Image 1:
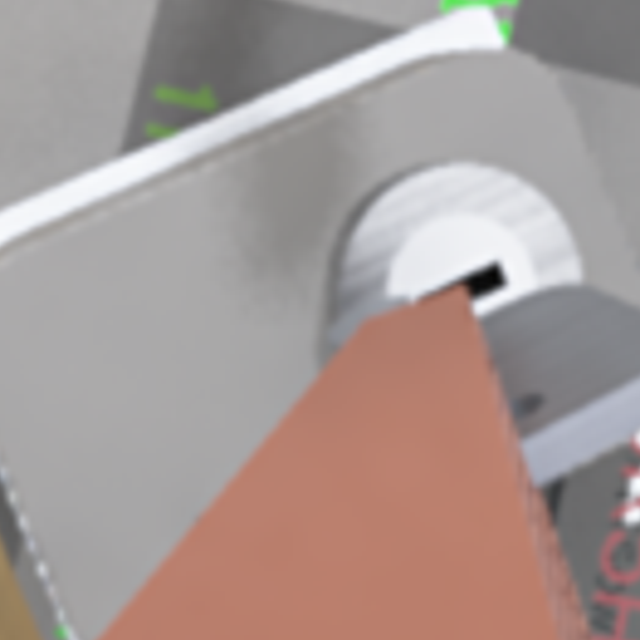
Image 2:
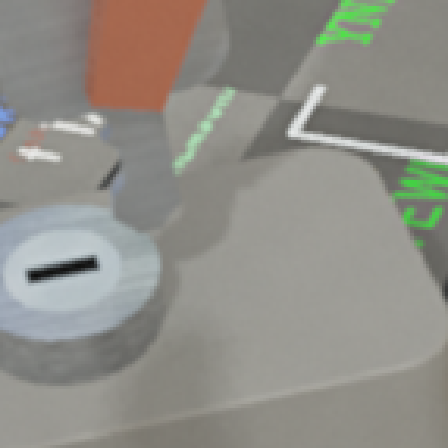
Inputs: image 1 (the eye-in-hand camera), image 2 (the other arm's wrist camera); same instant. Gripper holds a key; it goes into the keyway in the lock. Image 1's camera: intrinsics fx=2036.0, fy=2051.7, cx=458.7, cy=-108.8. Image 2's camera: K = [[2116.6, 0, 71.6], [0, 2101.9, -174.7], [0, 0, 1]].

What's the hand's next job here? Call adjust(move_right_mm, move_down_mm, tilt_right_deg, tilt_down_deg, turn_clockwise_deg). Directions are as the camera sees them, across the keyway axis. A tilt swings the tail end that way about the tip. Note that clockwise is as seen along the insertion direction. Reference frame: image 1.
adjust(11.3, -1.7, -7, -6, 0)
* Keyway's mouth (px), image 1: (462, 292)
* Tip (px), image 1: (362, 319)
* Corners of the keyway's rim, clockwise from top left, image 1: (413, 298), (498, 258), (510, 285), (425, 326)
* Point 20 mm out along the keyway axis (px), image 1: (514, 312)
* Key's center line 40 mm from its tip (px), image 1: (524, 425)
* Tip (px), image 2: (148, 225)
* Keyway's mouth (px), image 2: (62, 269)
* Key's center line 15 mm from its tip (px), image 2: (127, 124)
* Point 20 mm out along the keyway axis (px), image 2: (47, 147)
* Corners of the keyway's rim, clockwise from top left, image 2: (24, 269), (96, 254), (101, 270), (28, 285)
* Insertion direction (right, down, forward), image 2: [0.09, 0.85, 0.51]
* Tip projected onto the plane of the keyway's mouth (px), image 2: (152, 267)
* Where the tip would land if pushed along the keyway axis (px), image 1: (349, 311)
